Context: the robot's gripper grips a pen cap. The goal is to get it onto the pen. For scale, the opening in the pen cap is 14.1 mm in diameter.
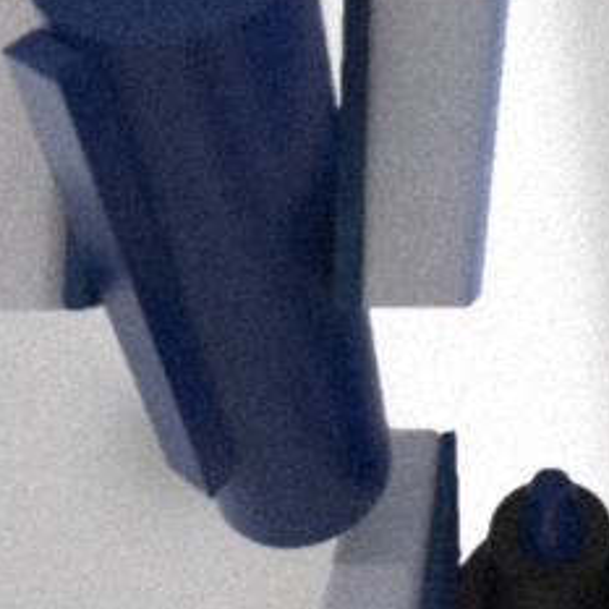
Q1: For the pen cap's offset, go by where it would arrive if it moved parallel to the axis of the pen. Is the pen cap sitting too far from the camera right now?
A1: Yes
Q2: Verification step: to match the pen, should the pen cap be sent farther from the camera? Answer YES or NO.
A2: NO
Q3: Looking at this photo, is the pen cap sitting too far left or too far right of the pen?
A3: It's sitting too far left.
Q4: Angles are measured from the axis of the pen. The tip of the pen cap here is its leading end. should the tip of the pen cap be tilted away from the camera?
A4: no
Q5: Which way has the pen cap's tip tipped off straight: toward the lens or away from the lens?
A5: Away from the lens, by 7.3°.
